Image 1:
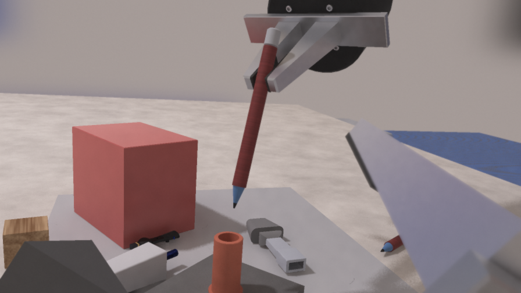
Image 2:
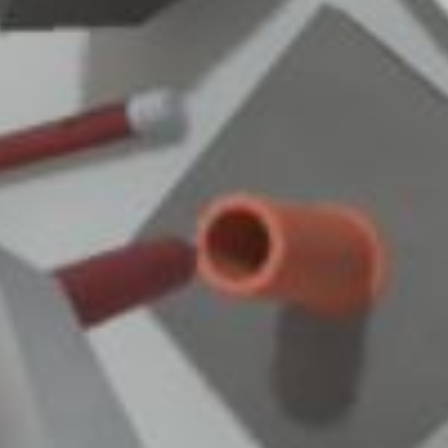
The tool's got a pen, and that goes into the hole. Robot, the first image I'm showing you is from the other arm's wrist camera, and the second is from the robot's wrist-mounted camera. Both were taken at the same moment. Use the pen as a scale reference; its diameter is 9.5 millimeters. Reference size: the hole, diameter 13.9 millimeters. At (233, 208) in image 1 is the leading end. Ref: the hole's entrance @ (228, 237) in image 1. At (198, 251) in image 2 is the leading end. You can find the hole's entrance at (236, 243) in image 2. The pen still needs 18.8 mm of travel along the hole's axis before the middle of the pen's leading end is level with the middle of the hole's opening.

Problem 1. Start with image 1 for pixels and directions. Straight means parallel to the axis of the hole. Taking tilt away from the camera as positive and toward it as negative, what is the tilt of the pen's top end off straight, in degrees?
+14°
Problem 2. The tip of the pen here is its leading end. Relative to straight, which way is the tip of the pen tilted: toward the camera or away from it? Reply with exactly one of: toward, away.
toward
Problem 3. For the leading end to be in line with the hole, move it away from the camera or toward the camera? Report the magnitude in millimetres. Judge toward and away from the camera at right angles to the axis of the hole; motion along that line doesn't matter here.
Toward, 3.7 mm
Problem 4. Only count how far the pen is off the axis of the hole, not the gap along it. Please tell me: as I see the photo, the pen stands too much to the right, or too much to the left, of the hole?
Too much to the right
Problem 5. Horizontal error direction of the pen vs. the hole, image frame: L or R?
R
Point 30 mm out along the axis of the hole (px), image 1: (231, 193)
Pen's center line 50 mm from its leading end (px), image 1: (250, 133)
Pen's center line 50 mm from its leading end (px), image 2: (80, 295)
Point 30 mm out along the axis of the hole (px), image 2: (146, 229)
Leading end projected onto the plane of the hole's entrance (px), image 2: (252, 259)
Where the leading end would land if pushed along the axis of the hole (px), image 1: (232, 235)
